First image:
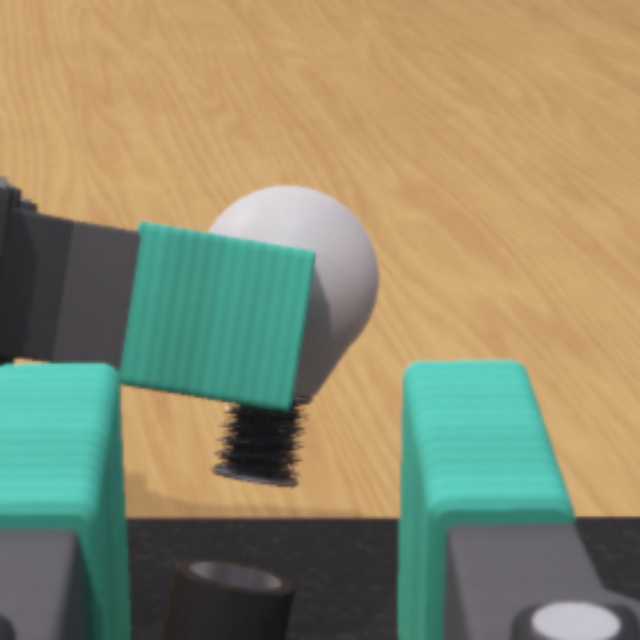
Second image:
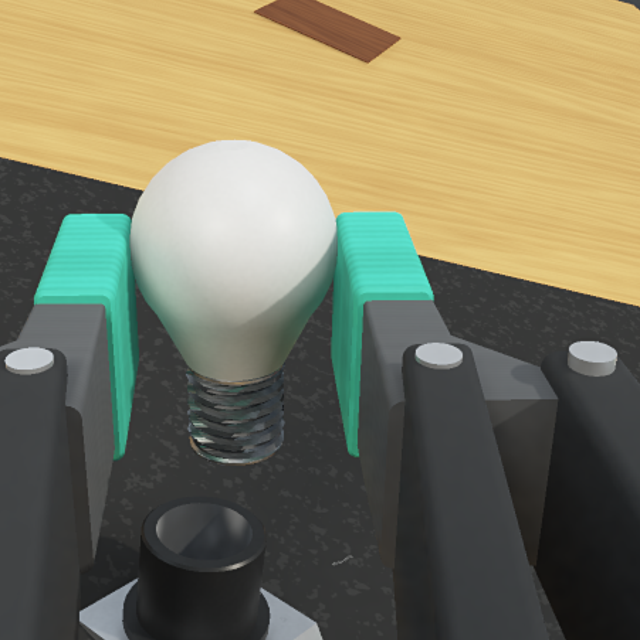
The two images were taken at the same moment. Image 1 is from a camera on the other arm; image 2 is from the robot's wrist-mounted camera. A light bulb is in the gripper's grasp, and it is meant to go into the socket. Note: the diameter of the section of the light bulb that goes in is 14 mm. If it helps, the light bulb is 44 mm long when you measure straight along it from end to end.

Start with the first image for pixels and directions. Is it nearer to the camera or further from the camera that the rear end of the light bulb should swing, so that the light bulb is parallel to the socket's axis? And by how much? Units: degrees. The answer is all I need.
nearer, 5.6°
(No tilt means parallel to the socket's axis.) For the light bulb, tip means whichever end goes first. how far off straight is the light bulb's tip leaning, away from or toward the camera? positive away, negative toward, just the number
-5.6°
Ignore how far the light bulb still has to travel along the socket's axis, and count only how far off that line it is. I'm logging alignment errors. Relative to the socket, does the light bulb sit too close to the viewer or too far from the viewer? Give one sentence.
It sits too close to the viewer.
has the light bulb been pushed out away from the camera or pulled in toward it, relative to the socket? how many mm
pulled in toward the camera, 3.4 mm
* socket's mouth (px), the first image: [235, 575]
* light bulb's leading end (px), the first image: [254, 479]
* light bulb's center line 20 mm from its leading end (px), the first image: [276, 349]
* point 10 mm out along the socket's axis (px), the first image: [247, 513]
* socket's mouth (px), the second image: [204, 530]
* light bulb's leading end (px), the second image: [236, 441]
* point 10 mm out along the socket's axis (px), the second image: [209, 474]
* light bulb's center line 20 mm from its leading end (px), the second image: [235, 317]
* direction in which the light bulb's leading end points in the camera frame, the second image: [-0.01, 0.90, 0.44]
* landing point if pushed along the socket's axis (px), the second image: [227, 532]
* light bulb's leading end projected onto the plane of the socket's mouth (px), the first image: [235, 580]
